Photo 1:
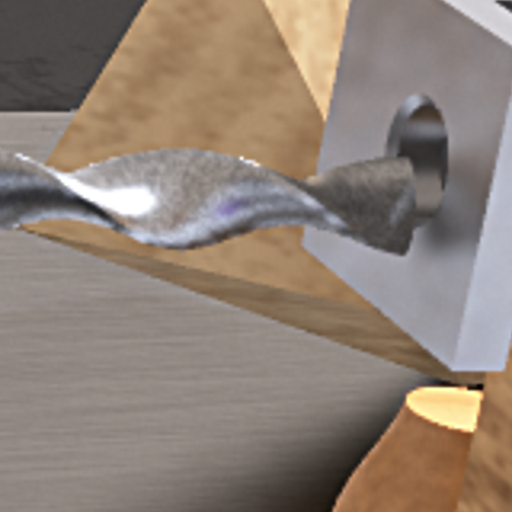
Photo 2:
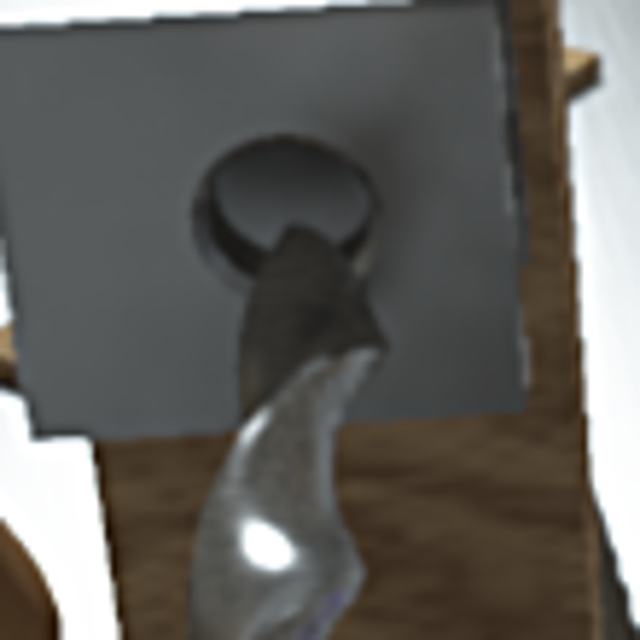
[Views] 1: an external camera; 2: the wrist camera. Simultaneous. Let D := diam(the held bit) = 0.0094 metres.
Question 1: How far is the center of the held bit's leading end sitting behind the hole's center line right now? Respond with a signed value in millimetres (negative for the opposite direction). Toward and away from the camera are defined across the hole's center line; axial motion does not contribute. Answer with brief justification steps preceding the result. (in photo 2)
Photo 2: leading end at (324, 280), hole at (287, 221)
Photo 1: leading end at (404, 206), hole at (415, 161)
Let g be the gap along the axis, d the offset away from photo 2's camera, and s the offset to the right in photo 2
s ≈ 3.0 mm
In photo 2 it looks 3.3 mm out along the axis: 0.49 g + 0.87 d - 0.02 s = 3.3
In photo 1 it looks 0.8 mm out along the axis: 0.88 g + 0.26 d - 0.4 s = 0.8
Solving: g = 1.4 mm, d = 3.1 mm
=> 3.1

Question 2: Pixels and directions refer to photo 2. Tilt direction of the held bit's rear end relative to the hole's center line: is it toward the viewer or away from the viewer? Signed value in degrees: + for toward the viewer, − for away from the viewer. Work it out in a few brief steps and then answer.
Leading end at (324, 280)
30 mm back along its center line: (279, 558)
If it were straight, that would be at (280, 561)
The difference has a component of 2.6 px toward the viewer
At about 15.69 px/mm, that's 2.6 / 15.69 = 0.2 mm
Its rear end leans asin(0.2 / 30) = 0° that way
=> 0

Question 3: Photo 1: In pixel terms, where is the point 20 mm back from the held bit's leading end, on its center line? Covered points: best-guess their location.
(211, 200)

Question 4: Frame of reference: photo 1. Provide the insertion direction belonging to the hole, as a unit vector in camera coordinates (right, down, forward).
[0.95, -0.02, 0.31]

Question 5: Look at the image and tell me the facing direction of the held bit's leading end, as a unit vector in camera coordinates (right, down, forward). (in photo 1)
[0.95, -0.01, 0.31]

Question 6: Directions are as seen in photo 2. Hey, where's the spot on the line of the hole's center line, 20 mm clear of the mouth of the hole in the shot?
(255, 389)

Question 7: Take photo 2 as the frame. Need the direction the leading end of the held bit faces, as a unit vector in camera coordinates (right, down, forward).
[-0.02, -0.32, 0.95]

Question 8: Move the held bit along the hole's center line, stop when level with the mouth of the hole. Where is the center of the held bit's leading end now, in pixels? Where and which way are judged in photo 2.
(326, 269)

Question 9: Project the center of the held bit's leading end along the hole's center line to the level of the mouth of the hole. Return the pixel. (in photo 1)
(418, 206)

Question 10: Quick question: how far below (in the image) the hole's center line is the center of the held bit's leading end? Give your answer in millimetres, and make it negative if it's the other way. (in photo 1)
4.2

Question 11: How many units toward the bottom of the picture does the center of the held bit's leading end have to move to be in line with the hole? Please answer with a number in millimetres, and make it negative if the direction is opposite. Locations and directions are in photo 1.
-4.2
